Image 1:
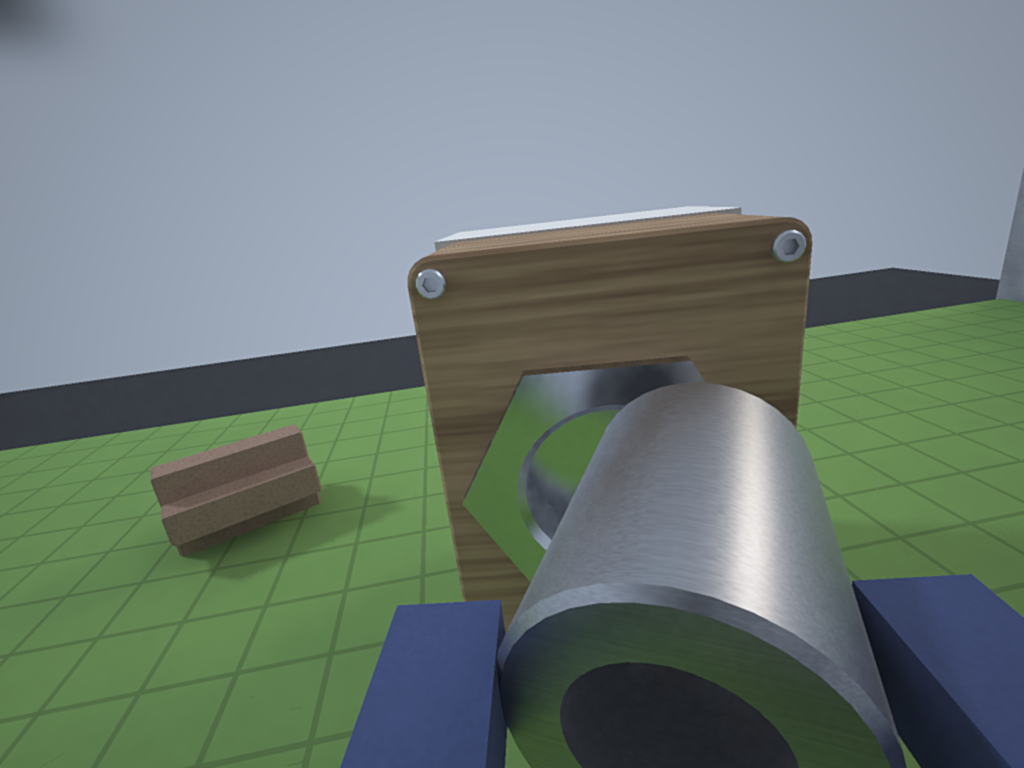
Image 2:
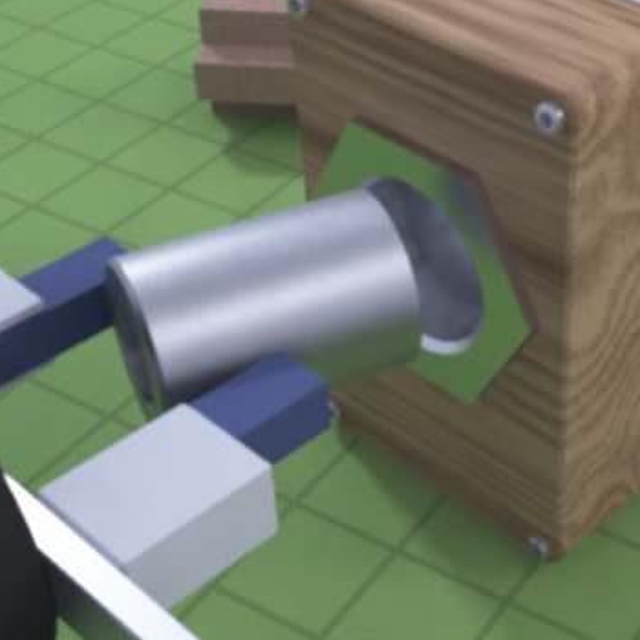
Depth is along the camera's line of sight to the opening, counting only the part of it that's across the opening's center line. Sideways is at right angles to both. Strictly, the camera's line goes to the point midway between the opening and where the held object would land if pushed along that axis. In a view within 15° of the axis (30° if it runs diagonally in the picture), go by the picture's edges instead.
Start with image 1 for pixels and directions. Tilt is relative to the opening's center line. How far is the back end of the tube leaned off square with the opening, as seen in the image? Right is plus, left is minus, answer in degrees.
-18°

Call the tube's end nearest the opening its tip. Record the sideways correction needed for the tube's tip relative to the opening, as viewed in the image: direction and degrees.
Left, 18°

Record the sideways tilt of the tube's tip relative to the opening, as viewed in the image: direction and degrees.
Right, 18°

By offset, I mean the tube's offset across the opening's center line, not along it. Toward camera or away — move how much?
10 mm away from the camera.

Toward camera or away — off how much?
10 mm toward the camera.

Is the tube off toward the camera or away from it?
toward

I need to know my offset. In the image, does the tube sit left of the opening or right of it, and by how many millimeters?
Right of it, 17 mm

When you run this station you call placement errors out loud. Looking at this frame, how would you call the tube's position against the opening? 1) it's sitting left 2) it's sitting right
2
